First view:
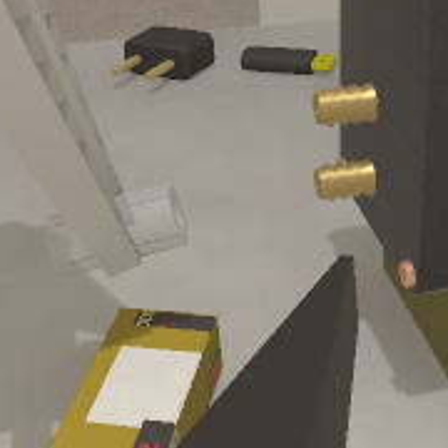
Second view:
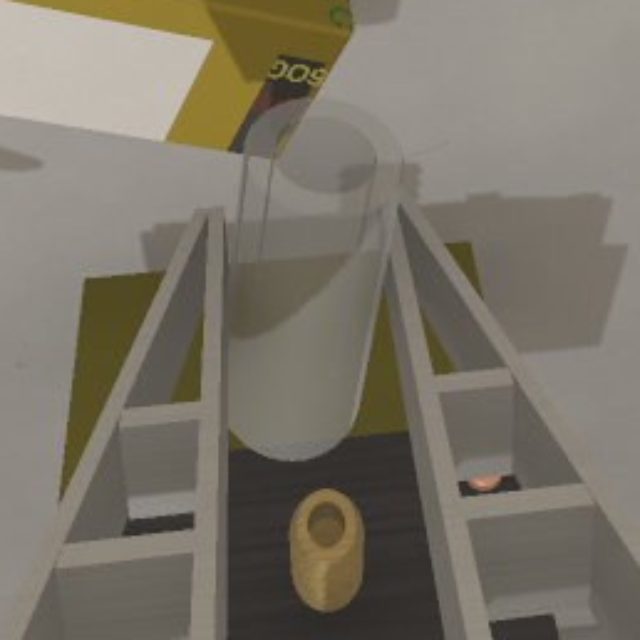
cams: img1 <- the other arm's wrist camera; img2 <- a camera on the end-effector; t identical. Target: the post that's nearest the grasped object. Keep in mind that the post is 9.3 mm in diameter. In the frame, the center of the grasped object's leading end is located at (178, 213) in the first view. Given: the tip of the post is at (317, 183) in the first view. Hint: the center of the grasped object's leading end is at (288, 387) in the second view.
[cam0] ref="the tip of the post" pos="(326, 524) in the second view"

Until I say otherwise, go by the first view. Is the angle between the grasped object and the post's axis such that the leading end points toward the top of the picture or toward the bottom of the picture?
up
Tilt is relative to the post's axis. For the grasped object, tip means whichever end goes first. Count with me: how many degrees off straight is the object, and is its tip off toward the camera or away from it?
13.6 degrees, toward the camera.
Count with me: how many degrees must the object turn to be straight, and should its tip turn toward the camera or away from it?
13.6 degrees, away from the camera.
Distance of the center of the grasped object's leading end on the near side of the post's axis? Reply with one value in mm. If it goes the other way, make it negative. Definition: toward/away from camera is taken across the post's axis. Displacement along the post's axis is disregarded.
3.0
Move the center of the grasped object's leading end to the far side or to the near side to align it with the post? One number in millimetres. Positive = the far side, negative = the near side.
3.0
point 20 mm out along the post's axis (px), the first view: (236, 195)
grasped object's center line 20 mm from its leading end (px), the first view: (98, 235)
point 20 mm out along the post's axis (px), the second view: (325, 452)
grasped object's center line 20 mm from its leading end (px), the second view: (311, 241)
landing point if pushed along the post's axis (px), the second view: (296, 522)
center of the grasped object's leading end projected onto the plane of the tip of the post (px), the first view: (321, 193)
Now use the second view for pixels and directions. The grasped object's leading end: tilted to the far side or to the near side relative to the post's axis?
near side
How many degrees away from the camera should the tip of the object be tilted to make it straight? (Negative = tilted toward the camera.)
12.5°
